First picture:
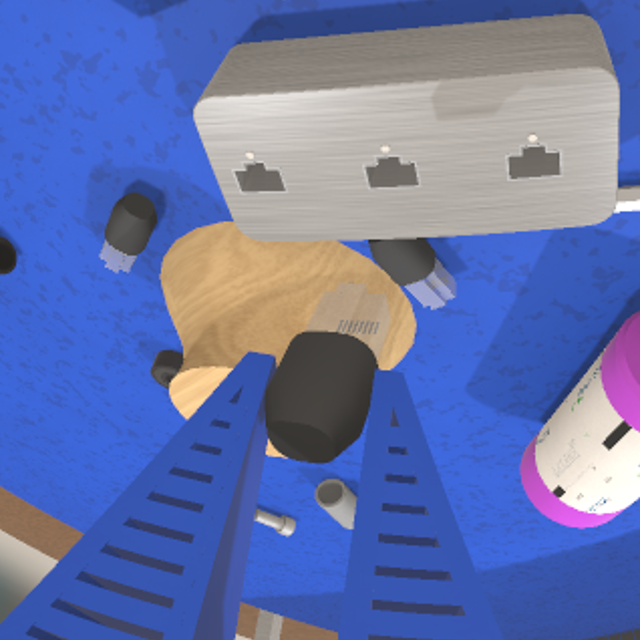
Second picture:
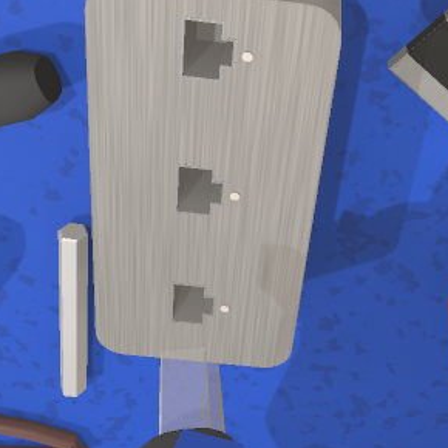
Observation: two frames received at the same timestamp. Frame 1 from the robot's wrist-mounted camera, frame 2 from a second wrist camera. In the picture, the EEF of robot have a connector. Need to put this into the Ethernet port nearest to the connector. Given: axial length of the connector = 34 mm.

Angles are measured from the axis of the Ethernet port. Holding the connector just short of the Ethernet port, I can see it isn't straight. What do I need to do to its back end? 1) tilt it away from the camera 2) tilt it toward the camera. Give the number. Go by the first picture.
1
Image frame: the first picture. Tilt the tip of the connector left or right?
Left
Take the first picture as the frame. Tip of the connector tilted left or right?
Right
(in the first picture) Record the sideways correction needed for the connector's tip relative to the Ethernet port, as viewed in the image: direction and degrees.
Left, 8°
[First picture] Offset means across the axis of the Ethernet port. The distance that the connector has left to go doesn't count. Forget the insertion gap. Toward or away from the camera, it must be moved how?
Away from the camera
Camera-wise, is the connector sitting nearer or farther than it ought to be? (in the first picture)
nearer
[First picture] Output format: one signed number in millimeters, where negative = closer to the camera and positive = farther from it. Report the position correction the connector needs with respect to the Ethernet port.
5.3
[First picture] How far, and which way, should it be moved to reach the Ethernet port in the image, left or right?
2.2 mm right
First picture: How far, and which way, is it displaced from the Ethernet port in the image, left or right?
2.2 mm left
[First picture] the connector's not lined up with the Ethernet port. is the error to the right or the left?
to the left
